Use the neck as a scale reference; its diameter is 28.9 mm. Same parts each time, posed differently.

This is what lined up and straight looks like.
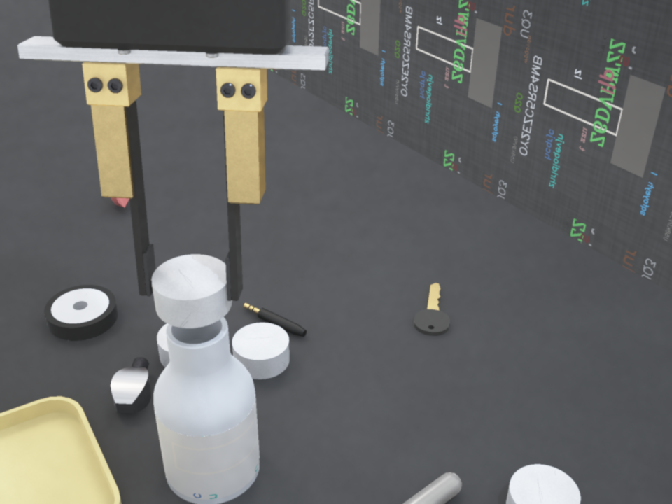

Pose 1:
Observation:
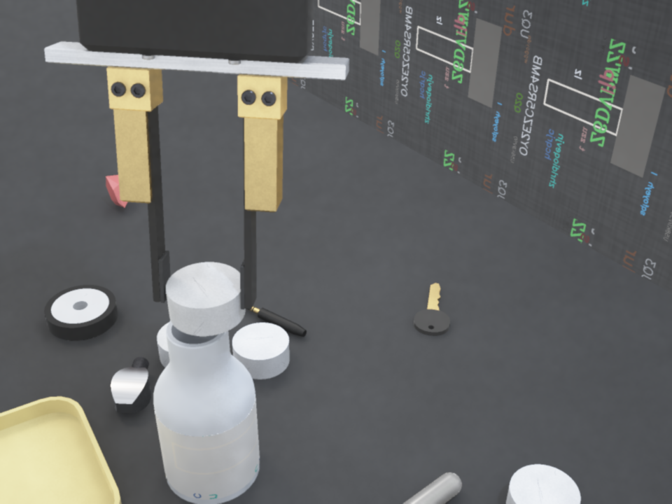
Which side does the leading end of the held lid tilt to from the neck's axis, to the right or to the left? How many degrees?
0°

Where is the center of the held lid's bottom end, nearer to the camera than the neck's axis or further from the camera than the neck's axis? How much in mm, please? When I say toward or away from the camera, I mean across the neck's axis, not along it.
Nearer, 2.6 mm

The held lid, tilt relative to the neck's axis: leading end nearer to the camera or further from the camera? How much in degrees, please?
0°
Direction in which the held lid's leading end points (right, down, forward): [-0.01, 0.82, 0.57]
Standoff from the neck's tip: 10.4 mm

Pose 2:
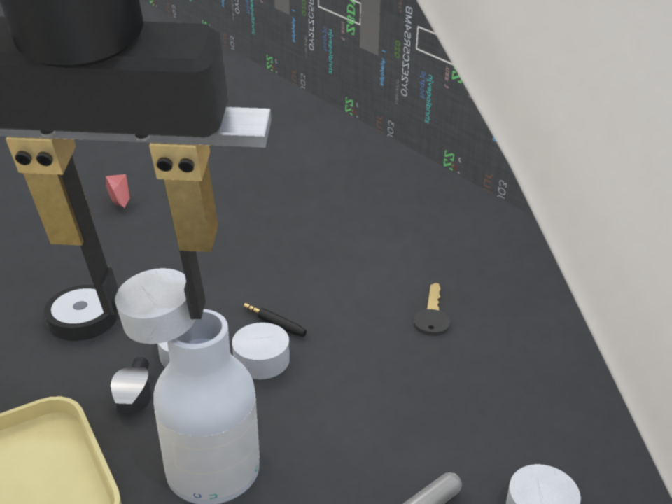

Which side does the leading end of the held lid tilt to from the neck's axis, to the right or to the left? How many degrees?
Right, 5°

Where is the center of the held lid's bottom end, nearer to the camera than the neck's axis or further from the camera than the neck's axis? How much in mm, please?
Further, 5.9 mm

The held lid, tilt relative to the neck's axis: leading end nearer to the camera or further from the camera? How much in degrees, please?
Further, 2°
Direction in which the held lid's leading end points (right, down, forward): [0.08, 0.78, 0.62]
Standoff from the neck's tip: 3.8 mm

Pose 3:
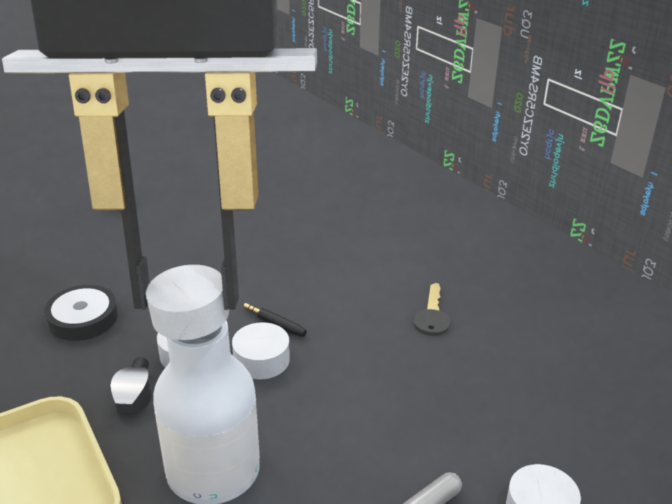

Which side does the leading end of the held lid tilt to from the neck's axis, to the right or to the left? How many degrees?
Right, 3°

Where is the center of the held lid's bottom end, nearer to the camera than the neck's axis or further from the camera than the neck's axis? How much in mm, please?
Nearer, 6.6 mm

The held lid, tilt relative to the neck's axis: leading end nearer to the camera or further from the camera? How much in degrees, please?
Nearer, 1°
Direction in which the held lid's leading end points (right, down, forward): [0.05, 0.82, 0.56]
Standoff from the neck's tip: 12.7 mm

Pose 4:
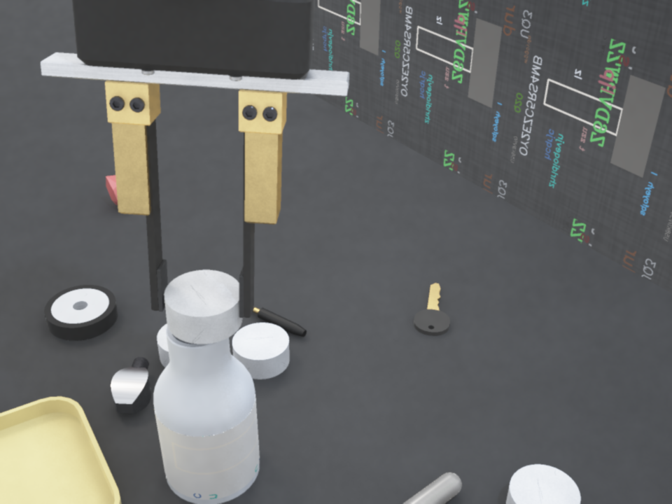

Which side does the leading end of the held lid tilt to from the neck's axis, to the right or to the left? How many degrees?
Left, 2°

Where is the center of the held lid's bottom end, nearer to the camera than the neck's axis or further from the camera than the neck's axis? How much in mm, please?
Nearer, 2.6 mm

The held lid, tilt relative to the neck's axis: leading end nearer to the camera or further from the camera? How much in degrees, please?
Further, 1°
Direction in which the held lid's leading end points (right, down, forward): [-0.04, 0.82, 0.57]
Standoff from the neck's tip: 6.1 mm

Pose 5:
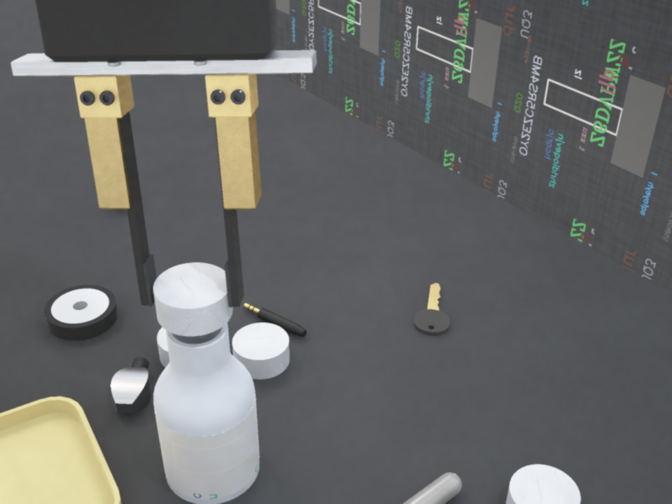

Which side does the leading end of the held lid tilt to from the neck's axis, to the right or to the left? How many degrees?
Left, 1°

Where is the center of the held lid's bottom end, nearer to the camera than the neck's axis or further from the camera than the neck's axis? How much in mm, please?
Nearer, 0.1 mm

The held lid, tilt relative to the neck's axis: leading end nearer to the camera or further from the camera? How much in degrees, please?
0°
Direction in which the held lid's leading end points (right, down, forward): [-0.02, 0.82, 0.57]
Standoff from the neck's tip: 9.2 mm

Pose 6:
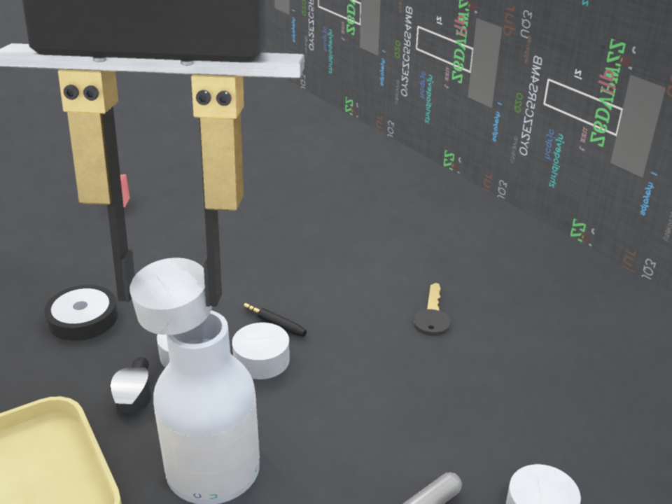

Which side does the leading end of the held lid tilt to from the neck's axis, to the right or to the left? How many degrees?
Right, 4°

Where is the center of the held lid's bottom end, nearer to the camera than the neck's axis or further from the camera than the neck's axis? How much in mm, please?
Further, 2.3 mm

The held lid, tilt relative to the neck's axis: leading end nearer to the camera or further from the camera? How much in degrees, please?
Further, 4°
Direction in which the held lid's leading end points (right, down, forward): [0.05, 0.76, 0.64]
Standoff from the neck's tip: 11.1 mm

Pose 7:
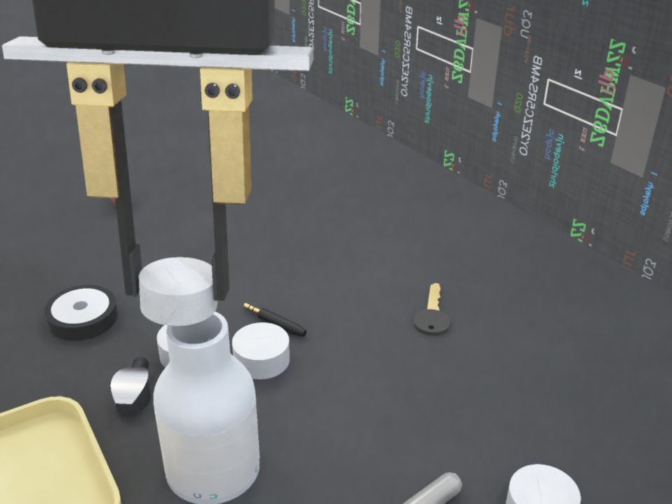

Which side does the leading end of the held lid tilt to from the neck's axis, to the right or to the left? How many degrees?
Left, 5°

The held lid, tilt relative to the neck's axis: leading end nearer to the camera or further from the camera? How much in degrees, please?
Nearer, 6°
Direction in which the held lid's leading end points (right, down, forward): [-0.07, 0.88, 0.47]
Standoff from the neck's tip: 13.3 mm
